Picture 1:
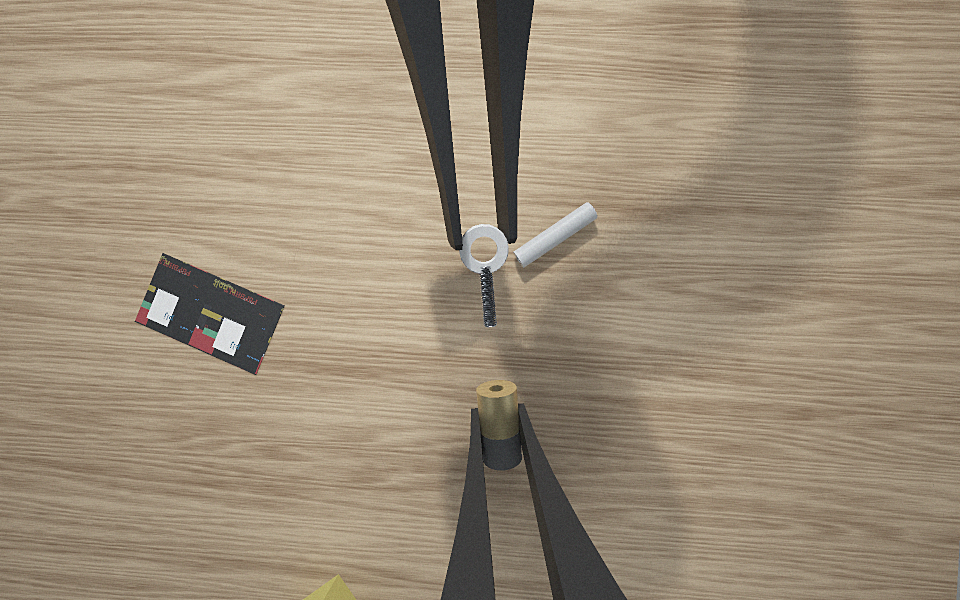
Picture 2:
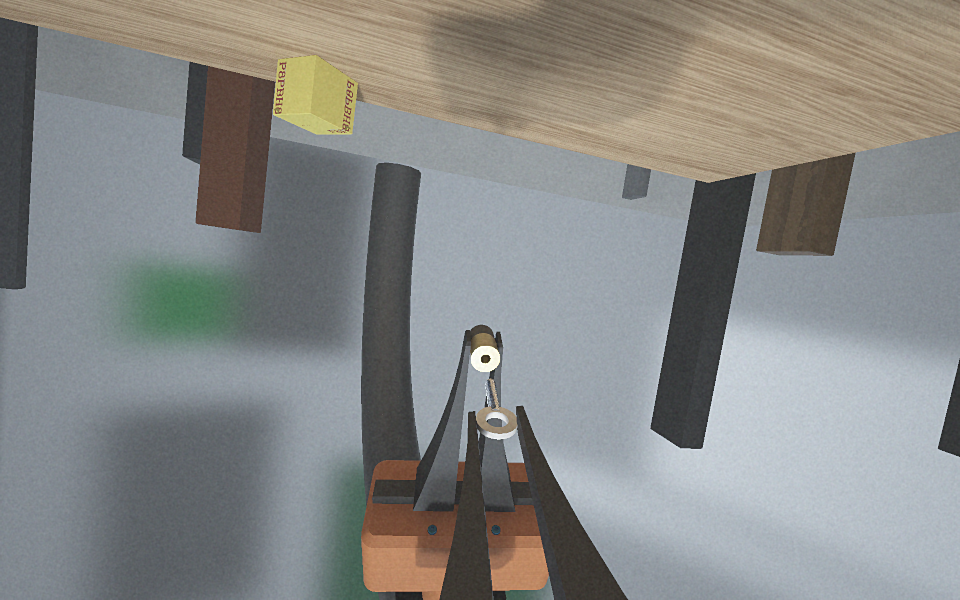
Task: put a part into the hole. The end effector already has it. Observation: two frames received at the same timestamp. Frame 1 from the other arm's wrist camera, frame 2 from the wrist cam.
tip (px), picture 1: (490, 325)
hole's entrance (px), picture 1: (496, 388)
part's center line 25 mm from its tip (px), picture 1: (483, 240)
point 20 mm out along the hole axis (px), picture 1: (490, 325)
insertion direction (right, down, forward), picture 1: [0.09, 0.97, 0.21]
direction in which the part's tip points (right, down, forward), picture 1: [0.09, 0.95, 0.29]
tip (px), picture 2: (490, 382)
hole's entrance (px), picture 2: (485, 359)
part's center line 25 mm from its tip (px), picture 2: (497, 427)
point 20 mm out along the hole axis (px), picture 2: (490, 382)
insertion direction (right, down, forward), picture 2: [-0.08, -0.31, 0.95]
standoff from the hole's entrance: 20.0 mm
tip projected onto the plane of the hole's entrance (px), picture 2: (485, 358)
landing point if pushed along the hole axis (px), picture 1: (495, 388)
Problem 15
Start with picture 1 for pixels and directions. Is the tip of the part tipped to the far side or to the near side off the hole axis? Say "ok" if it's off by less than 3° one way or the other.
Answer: far side
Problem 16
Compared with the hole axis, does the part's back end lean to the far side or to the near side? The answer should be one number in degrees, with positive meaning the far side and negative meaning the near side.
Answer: -4
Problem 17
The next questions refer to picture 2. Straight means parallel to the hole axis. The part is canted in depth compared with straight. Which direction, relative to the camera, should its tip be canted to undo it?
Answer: Away from the camera
